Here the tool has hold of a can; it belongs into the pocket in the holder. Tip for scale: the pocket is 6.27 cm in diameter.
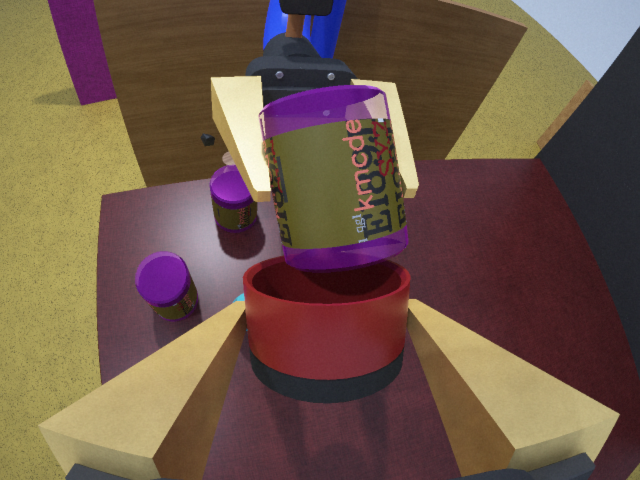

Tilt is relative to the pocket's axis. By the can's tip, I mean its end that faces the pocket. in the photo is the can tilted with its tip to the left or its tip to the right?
right
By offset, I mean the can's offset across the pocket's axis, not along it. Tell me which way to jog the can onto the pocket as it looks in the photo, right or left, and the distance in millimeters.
Left, 9 millimeters
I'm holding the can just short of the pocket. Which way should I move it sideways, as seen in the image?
Left.
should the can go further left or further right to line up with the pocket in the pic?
further left
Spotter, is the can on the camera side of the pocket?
No
